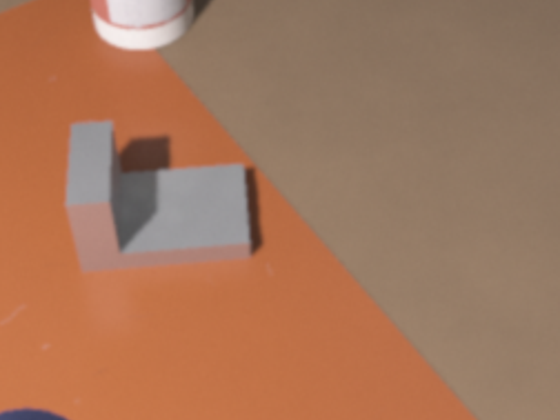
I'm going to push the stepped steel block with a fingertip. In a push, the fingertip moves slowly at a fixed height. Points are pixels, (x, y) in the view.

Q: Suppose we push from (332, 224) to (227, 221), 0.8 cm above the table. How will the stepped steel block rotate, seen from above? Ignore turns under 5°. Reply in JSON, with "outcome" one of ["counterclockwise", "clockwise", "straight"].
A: {"outcome": "straight"}
